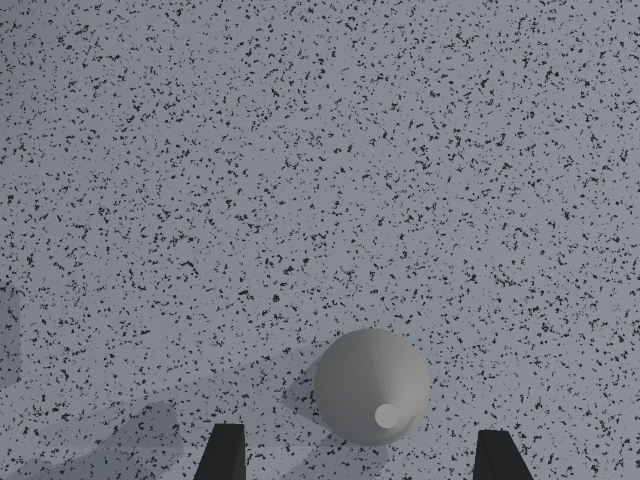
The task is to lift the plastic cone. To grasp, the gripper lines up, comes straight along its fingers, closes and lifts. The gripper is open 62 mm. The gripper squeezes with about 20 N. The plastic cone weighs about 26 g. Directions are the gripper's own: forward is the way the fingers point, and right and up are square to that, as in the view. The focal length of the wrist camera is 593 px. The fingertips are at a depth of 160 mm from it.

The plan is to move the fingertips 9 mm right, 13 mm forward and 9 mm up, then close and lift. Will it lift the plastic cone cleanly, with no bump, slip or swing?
Yes.

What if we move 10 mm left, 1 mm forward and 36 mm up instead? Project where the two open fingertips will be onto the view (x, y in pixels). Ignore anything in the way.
[203, 335] and [448, 340]

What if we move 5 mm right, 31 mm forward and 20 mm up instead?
[272, 335] and [474, 340]

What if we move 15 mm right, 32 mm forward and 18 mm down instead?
[304, 435] and [491, 440]

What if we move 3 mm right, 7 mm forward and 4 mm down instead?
[257, 450] and [476, 456]

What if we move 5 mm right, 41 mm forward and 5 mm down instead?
[277, 384] and [460, 389]
